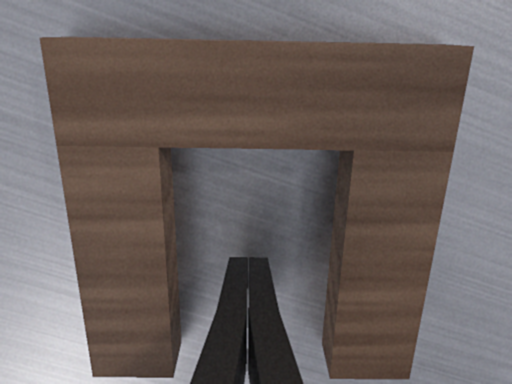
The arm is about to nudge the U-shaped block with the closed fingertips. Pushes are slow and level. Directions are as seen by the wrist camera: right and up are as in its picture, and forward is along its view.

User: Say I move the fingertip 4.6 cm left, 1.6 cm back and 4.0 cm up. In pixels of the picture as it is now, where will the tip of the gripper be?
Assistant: (41, 125)

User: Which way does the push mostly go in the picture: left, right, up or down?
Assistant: left

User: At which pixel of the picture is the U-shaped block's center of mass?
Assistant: (255, 200)

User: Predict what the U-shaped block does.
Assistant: It slides, and turns clockwise by about 25° (seen from above).
